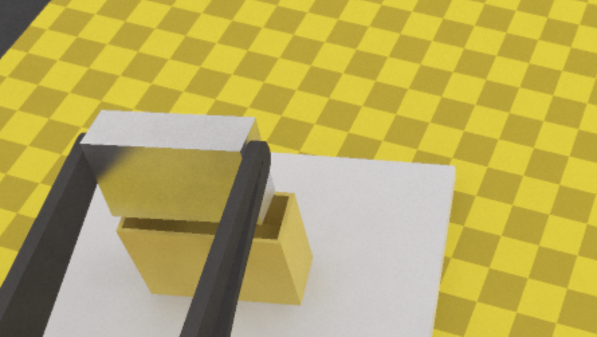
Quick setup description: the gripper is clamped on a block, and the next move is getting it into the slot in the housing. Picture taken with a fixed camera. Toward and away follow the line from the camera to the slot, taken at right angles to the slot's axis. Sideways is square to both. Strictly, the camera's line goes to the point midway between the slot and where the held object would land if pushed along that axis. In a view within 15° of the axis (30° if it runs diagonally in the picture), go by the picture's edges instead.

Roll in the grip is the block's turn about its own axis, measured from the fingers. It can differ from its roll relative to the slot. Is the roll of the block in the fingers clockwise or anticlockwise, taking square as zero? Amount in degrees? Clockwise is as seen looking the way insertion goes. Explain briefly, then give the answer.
Across its leading end, its midline runs from [121, 199] to [268, 207]
Square in the fingers, that would run from [122, 199] to [268, 207]
So it's rolled about 0°
=> 0 degrees
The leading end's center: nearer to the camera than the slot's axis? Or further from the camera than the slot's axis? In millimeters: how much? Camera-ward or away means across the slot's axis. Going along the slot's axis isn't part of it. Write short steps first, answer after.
Leading end at [194, 203], slot at [206, 211]
Gap along the axis ≈ 5.2 mm
Pushed straight in, it lands at [198, 210]
Its miss has a component of 3.9 px further from the camera
Scale that way ≈ 2.0 px/mm
Offset = 3.9 / 2.0 = 2.0 mm
=> Further, 2.0 mm
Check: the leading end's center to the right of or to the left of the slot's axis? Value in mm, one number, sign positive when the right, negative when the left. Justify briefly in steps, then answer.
Leading end at [194, 203], slot at [206, 211]
Gap along the axis ≈ 5.2 mm
Pushed straight in, it lands at [198, 210]
Its miss has a component of 7.5 px to the left
Scale that way ≈ 2.66 px/mm
Offset = 7.5 / 2.66 = 2.8 mm
=> -2.8
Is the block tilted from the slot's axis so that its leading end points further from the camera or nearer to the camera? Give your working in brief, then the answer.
Leading end at [194, 203]
30 mm back along its center line: [174, 145]
If it were straight, that would be at [174, 155]
The difference has a component of 10.4 px further from the camera
At about 2.05 px/mm, that's 10.4 / 2.05 = 5.1 mm
Its tail end leans asin(5.1 / 30) = 10° that way, so its leading end points nearer to the camera
=> Nearer
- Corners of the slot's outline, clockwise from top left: [138, 184], [289, 196], [277, 239], [121, 227]
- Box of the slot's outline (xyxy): [121, 184, 289, 239]
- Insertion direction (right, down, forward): [-0.02, 0.60, 0.80]
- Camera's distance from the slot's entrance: 39.8 cm
